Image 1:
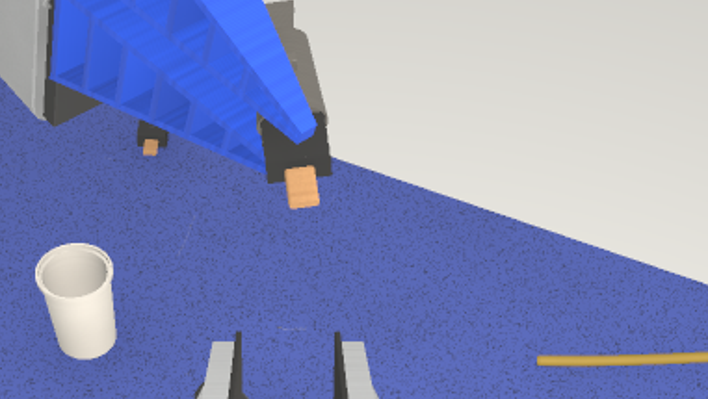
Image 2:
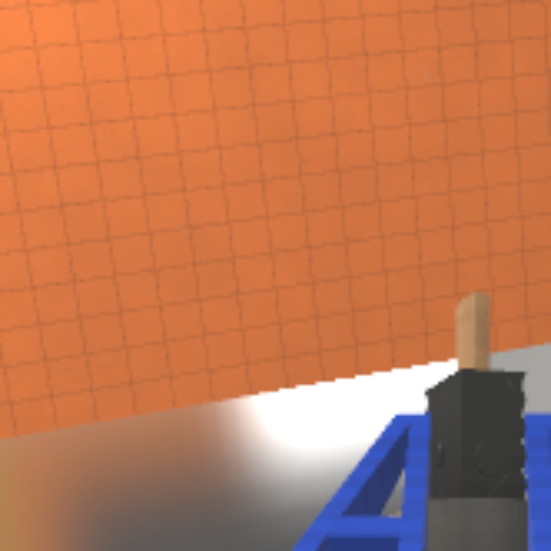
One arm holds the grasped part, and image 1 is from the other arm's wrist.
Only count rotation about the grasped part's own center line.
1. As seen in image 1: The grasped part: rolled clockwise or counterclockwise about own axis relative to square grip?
counterclockwise

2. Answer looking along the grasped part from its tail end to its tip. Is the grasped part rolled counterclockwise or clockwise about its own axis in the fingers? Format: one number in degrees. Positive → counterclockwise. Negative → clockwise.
-18
